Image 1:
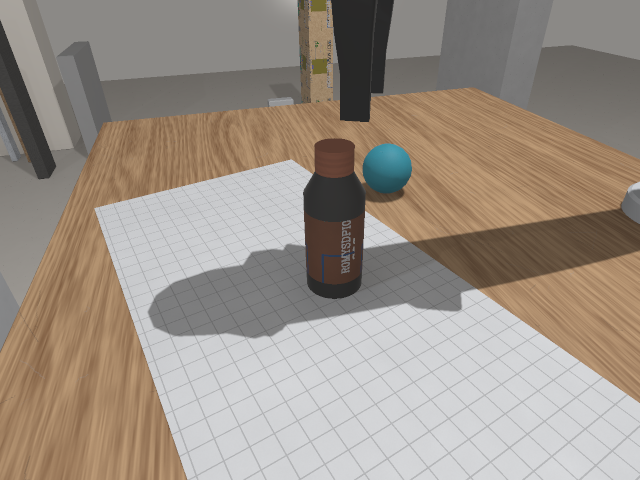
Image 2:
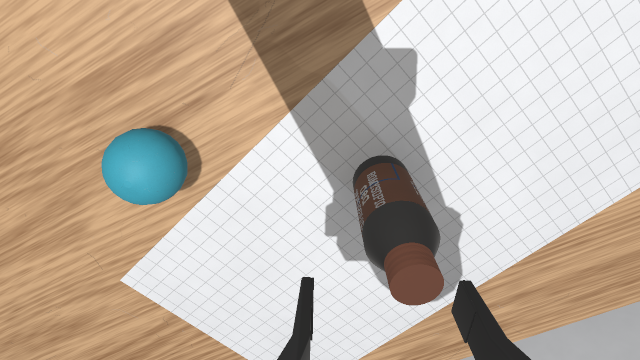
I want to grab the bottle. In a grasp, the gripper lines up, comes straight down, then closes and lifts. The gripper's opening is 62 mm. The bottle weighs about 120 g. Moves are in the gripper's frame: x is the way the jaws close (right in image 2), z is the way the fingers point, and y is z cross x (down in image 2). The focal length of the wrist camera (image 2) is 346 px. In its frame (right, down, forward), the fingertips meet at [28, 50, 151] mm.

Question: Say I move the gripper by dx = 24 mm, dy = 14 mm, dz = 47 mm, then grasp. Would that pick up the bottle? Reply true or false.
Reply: true

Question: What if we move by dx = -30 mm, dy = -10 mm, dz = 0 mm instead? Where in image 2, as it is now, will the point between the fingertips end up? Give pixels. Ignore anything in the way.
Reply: [316, 276]

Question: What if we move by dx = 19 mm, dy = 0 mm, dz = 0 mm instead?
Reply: [428, 296]
